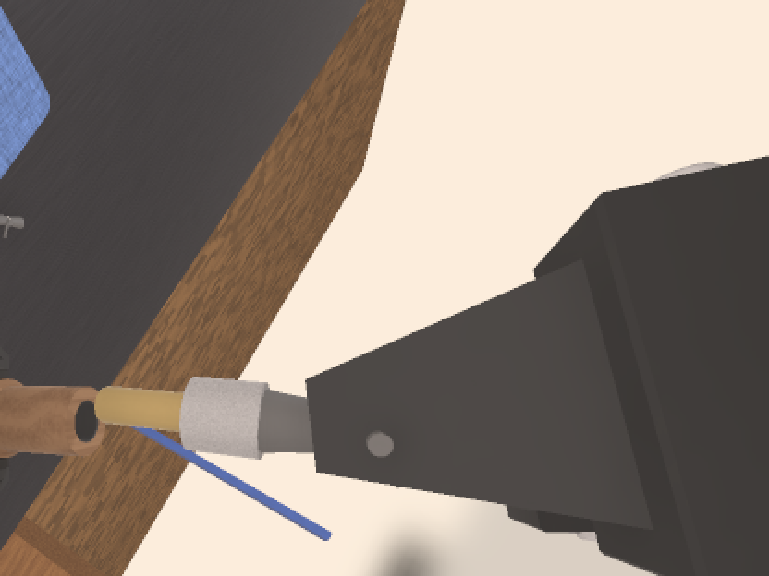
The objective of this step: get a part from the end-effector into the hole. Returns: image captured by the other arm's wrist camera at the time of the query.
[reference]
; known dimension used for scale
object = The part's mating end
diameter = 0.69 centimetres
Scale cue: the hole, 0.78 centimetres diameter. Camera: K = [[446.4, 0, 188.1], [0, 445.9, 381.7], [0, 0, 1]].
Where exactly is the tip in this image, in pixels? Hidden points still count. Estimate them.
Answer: (102, 404)
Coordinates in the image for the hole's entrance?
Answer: (87, 421)
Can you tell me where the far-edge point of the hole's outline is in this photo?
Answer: (98, 421)
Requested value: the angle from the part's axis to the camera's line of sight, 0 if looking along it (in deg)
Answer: 61°
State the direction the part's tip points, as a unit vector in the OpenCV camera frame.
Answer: [-0.95, -0.08, 0.31]
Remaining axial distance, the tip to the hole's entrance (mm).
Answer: 5.3 mm
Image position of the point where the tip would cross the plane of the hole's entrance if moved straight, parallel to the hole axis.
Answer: (78, 403)
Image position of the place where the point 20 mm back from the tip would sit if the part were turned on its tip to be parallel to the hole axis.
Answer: (205, 406)
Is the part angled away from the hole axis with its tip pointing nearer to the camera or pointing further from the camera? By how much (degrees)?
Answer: Nearer, 3°
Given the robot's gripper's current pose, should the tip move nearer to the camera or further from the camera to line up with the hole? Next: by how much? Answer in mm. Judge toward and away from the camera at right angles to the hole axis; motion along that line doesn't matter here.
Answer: Further, 3.0 mm
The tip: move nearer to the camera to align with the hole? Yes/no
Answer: No
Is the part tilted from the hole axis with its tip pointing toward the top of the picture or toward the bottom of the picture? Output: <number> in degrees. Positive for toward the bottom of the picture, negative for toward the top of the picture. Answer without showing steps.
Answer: -4
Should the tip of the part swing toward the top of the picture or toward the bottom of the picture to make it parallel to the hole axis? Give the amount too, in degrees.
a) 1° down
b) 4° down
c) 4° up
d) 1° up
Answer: b
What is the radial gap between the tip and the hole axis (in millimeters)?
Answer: 4.5 mm
